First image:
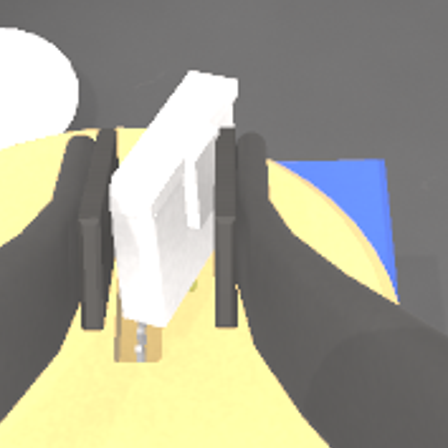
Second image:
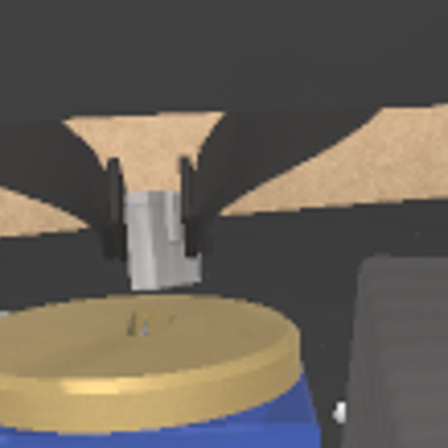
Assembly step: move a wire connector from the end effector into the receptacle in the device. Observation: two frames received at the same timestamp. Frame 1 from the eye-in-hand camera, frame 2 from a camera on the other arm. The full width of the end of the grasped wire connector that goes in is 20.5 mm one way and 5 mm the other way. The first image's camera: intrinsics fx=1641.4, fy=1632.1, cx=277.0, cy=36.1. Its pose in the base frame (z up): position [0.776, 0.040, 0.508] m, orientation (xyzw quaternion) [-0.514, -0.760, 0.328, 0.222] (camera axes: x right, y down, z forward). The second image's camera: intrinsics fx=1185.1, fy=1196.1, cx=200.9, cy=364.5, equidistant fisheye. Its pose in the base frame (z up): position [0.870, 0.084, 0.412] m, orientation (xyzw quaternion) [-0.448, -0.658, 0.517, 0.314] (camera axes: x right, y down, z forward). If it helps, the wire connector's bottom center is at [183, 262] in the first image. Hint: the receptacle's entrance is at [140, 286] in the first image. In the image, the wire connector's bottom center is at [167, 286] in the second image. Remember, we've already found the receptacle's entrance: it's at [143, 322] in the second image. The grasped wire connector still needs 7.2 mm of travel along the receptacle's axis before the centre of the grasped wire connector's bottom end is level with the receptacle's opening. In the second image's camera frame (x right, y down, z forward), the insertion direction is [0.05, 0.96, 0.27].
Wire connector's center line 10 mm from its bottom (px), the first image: [176, 191]
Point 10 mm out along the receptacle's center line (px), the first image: [135, 229]
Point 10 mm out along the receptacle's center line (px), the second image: [139, 270]
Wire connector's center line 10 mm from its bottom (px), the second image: [162, 232]
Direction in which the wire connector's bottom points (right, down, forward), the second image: [0.08, 0.99, 0.11]
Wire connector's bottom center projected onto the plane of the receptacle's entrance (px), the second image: [169, 324]
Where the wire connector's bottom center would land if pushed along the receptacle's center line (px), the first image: [186, 302]
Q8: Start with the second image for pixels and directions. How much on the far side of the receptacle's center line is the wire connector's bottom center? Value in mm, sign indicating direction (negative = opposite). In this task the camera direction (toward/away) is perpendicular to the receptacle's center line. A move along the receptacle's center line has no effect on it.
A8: -2.7
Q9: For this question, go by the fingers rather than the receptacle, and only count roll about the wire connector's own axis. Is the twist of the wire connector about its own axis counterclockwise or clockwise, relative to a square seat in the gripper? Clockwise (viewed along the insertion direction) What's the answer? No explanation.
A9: Clockwise
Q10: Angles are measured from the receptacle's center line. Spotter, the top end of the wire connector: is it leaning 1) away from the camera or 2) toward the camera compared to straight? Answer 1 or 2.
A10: 1
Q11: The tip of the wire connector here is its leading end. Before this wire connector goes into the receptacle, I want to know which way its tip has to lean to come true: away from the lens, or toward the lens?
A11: Away from the lens
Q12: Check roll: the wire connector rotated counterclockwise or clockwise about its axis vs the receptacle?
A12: Clockwise
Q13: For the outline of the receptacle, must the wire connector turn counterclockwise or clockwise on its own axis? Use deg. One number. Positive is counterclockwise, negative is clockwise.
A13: 22.7
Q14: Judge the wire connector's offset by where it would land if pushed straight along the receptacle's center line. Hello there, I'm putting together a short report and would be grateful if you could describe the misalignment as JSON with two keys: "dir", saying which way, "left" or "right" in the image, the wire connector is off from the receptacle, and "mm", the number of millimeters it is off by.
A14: {"dir": "right", "mm": 5.0}
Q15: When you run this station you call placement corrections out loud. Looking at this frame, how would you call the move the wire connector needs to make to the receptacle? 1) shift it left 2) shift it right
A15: 1
